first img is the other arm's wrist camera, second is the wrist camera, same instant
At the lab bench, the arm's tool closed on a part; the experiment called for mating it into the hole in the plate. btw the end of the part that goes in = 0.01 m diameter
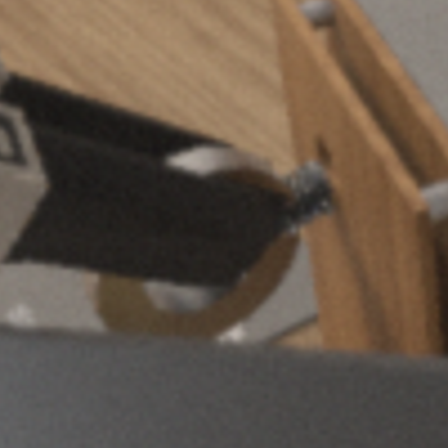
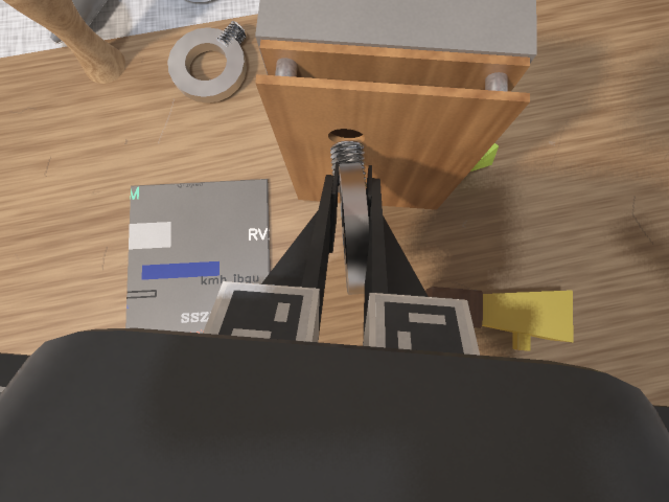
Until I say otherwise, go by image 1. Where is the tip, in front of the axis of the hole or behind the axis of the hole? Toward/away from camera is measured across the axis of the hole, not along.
Behind
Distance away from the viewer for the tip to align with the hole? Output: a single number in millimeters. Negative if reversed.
-3.1
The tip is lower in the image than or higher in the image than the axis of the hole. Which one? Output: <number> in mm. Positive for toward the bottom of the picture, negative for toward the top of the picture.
3.5
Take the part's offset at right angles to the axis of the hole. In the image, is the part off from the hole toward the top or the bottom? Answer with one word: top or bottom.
bottom
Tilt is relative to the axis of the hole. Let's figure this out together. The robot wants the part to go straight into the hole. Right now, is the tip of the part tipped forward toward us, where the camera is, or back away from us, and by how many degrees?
Back away from us, 5 degrees.
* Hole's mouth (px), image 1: (326, 163)
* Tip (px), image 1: (324, 185)
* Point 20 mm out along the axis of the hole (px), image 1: (212, 203)
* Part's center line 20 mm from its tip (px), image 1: (219, 238)
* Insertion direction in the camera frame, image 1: [0.91, -0.29, 0.28]
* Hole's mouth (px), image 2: (346, 137)
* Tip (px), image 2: (346, 146)
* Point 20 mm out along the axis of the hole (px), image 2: (341, 206)
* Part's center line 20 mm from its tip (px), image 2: (352, 213)
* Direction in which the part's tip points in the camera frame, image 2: [-0.07, -0.99, 0.15]
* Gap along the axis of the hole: 0.8 mm
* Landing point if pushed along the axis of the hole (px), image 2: (347, 144)
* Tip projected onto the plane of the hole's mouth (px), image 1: (329, 184)
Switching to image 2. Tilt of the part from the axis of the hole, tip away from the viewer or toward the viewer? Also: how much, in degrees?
1° toward
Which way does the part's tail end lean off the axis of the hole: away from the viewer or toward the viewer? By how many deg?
1° away
